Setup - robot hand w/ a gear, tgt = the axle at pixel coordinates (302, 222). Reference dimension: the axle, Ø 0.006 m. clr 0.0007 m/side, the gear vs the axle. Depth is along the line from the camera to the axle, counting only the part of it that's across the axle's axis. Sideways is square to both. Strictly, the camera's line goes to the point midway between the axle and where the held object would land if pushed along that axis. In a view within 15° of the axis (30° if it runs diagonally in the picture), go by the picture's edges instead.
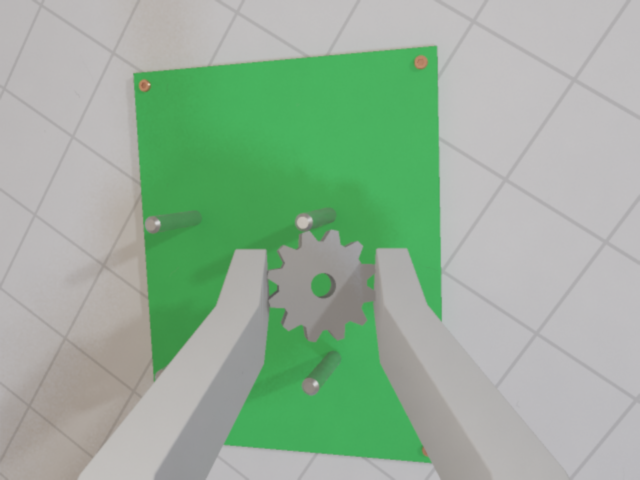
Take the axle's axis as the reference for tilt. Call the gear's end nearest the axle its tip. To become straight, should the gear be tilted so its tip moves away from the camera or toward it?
It should be tilted so its tip moves toward the camera.

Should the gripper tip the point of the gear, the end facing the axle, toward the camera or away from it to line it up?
Toward the camera

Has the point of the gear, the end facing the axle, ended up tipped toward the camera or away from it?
Away from it

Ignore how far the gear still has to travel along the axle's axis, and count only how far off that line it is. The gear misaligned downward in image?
Yes
